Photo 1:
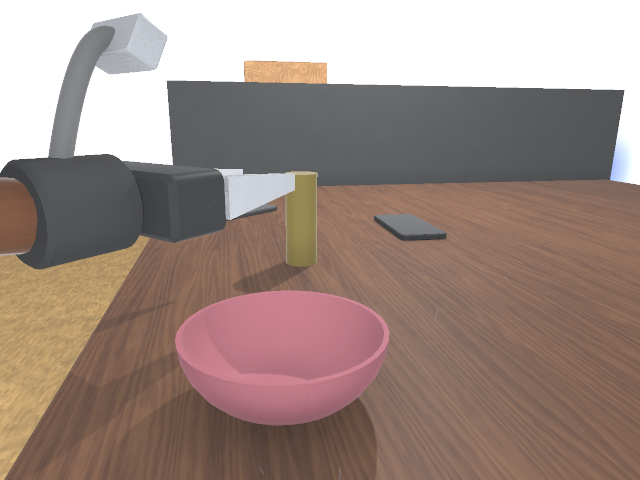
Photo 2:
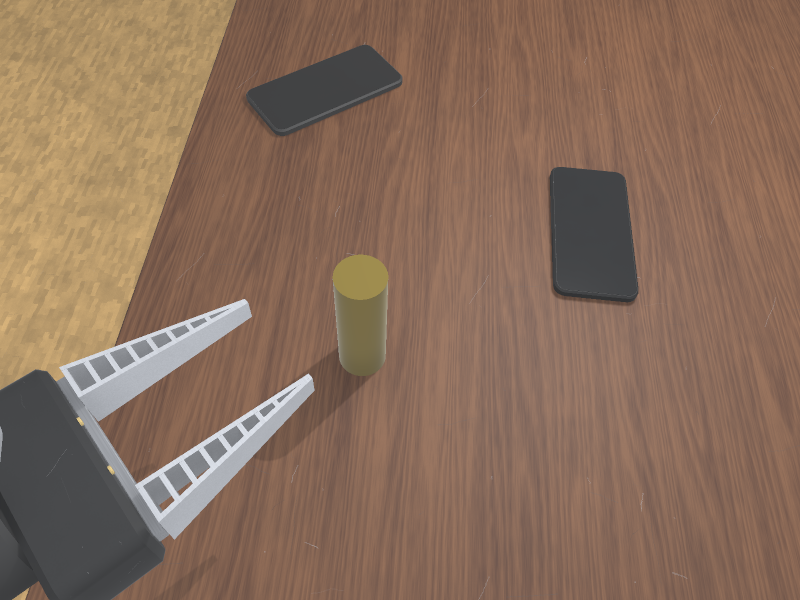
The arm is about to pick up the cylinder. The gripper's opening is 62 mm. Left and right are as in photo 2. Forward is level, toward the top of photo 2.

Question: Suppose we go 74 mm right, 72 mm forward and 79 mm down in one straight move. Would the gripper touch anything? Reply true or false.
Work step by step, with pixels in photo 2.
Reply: Path of the gripper's tip: [278, 343] to [399, 315]
Height above the table: 104 mm to 26 mm
After 118 mm, the body of the gripper hits the table at [206, 469].
Answer: true
